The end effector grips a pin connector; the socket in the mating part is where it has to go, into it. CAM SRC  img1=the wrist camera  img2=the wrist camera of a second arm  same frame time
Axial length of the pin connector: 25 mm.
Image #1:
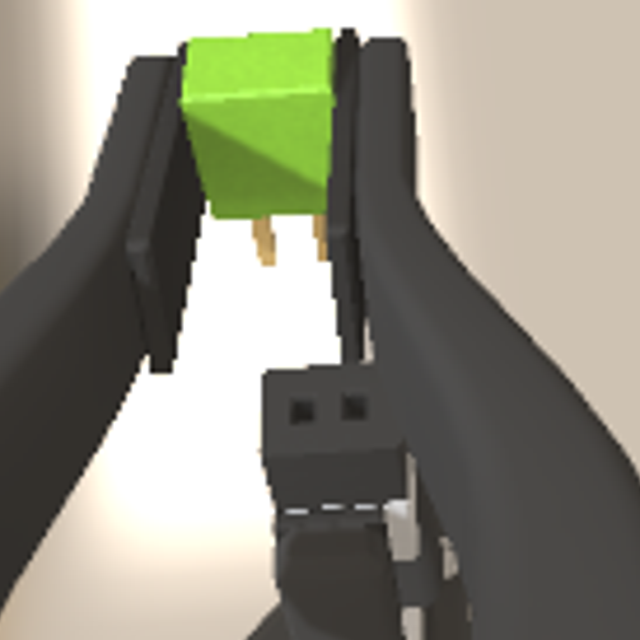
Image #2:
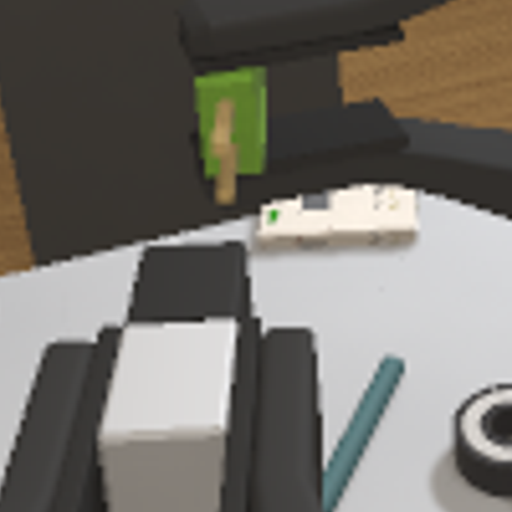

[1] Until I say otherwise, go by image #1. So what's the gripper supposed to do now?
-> It's lined up and straight, so guide it straight in.

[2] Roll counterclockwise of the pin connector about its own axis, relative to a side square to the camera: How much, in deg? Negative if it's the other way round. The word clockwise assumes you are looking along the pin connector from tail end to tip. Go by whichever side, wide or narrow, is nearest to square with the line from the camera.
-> -13
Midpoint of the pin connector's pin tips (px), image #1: (298, 256)
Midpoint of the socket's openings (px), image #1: (329, 406)
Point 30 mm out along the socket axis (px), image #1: (291, 223)
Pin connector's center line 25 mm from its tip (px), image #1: (258, 62)
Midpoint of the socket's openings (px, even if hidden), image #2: (201, 315)
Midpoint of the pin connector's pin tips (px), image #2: (222, 172)
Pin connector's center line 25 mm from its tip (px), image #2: (237, 71)
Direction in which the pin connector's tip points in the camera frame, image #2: [0.02, 0.35, -0.94]
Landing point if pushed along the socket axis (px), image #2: (201, 315)
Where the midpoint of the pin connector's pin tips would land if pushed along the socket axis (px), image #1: (329, 406)
